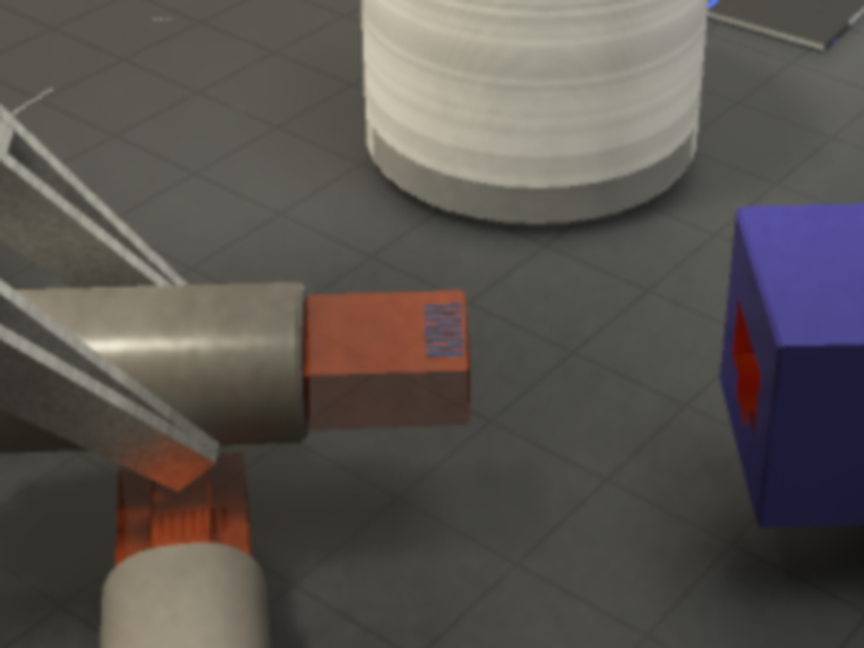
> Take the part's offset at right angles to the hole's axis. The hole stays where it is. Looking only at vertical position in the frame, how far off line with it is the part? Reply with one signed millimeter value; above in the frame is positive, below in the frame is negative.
+2 mm
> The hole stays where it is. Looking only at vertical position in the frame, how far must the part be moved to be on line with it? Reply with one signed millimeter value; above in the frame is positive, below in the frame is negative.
-2 mm
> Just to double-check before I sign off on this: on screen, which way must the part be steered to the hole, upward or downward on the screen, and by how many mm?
Downward, 2 mm
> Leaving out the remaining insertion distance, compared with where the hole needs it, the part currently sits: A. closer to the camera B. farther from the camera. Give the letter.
B
